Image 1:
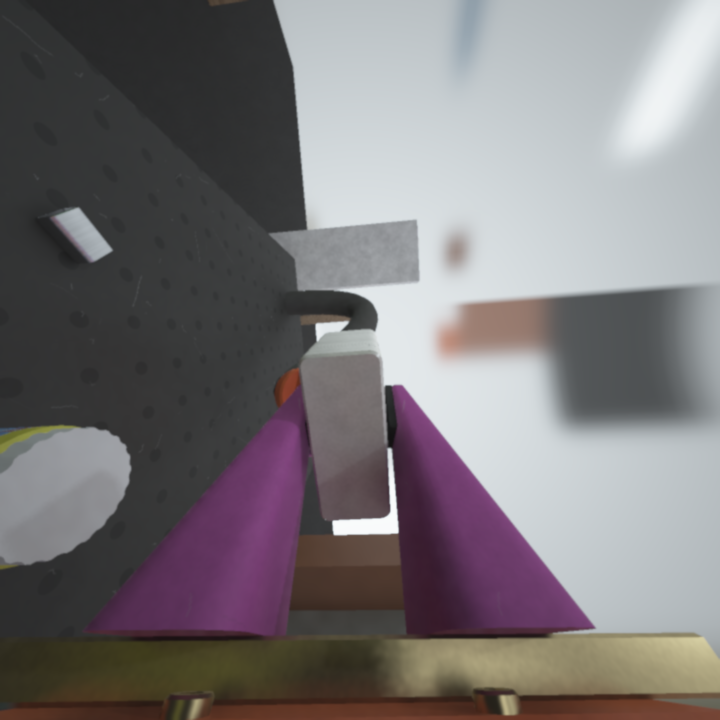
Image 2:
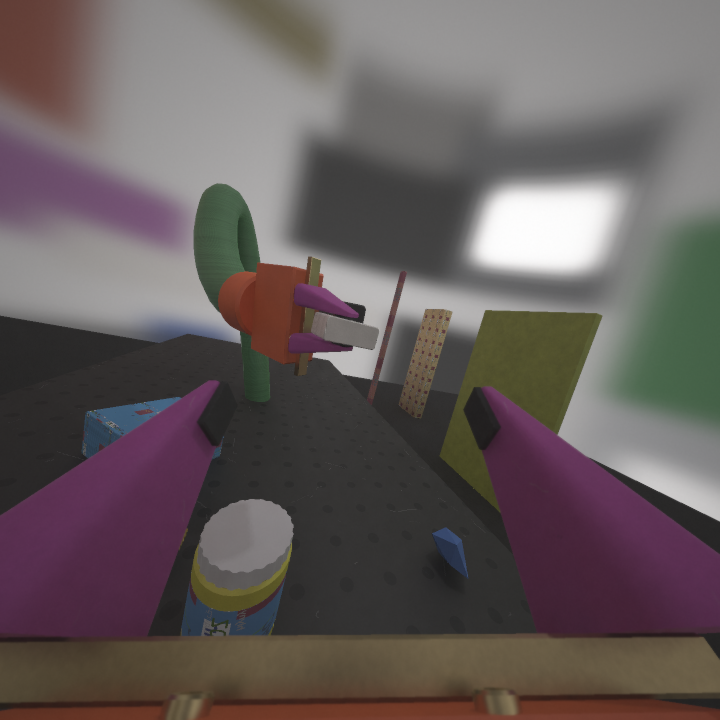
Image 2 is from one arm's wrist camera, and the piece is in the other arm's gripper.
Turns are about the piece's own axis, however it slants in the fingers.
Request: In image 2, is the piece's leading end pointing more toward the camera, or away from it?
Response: toward
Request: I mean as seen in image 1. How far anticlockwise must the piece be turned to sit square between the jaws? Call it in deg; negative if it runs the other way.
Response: -6
